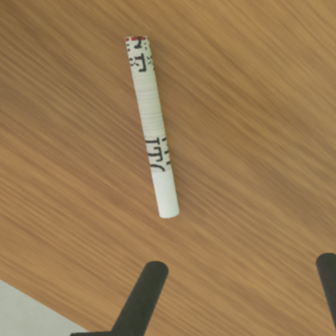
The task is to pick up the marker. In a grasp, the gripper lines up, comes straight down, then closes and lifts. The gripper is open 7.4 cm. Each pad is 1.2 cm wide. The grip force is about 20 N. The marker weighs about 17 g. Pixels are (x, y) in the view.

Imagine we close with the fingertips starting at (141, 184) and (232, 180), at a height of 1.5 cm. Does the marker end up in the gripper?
No.
